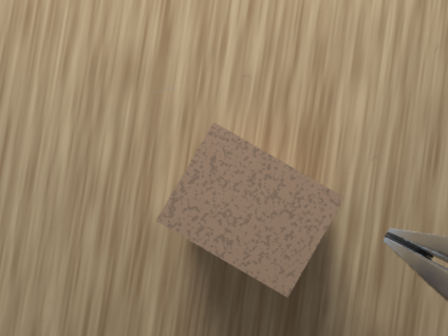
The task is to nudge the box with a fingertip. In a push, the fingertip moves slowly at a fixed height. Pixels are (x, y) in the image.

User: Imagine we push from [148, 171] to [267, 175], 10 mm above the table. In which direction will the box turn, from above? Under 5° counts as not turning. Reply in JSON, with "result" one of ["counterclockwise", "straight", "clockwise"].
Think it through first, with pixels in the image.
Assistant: In the image, it goes mostly right.
The center of mass is at [253, 203].
The push's line passes above the center of mass.
Pushing right, above the center of mass, turns it clockwise.
Answer: {"result": "clockwise"}
